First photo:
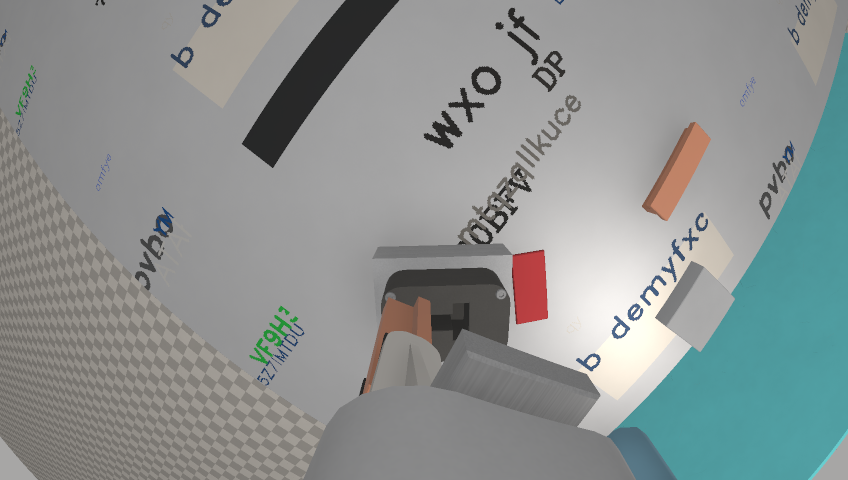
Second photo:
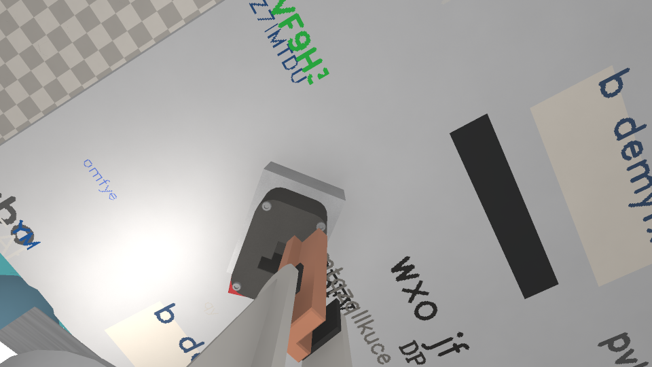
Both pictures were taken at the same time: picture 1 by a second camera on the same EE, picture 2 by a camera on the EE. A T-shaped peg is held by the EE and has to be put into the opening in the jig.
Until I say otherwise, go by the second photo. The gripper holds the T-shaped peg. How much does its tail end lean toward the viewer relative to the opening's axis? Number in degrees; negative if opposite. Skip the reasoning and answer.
0.1
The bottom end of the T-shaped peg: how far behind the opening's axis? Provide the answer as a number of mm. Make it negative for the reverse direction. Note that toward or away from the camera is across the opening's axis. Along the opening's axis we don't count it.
-20.2
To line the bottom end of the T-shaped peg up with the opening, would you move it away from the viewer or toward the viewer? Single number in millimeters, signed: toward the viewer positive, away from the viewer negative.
-20.2
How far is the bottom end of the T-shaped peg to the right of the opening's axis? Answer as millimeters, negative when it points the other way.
15.9
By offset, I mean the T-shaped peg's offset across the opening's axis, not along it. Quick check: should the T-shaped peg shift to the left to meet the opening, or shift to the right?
It should shift to the left.
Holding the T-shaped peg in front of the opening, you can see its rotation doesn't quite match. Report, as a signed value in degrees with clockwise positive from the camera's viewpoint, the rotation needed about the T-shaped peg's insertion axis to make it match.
-24.6 degrees
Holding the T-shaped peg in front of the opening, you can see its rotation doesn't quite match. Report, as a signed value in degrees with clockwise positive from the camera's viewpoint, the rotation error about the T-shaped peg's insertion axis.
+24.6 degrees
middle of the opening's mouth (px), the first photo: [448, 322]
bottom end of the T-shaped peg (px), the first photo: [404, 309]
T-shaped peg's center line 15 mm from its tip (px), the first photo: [402, 323]
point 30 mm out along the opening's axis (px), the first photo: [452, 351]
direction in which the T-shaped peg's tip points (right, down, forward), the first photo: [0.00, -0.23, 0.97]
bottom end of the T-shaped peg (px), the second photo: [310, 242]
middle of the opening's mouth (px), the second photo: [279, 259]
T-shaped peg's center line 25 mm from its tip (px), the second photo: [308, 263]
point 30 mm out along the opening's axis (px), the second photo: [271, 286]
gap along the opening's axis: 10.1 mm
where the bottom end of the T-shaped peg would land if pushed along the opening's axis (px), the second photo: [311, 235]
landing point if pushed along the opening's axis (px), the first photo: [405, 302]
